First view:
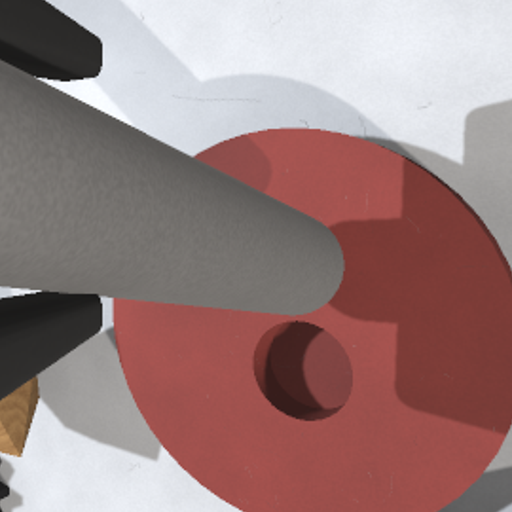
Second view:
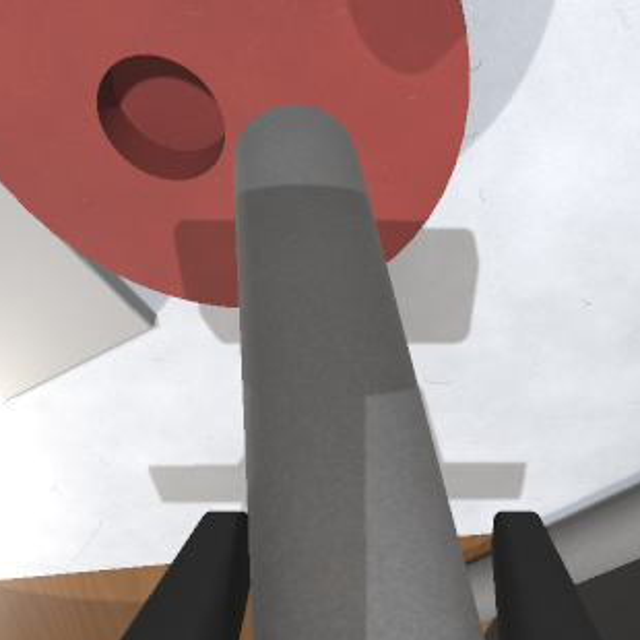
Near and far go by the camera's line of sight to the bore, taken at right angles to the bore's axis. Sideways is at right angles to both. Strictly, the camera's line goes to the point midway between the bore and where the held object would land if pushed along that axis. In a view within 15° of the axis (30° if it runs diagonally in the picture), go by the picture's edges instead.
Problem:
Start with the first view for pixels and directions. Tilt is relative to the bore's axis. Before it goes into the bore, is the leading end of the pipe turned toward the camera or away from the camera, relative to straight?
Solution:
away
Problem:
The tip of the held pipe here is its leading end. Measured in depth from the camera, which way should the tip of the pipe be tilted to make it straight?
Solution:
Toward the camera
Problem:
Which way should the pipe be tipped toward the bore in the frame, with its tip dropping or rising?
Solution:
rising
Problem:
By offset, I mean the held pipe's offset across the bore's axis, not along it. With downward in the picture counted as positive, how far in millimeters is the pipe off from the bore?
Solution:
-25.5 mm
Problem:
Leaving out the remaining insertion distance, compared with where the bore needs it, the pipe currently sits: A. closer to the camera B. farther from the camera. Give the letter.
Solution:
A
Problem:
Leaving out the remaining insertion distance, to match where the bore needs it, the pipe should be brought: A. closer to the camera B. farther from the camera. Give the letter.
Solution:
B
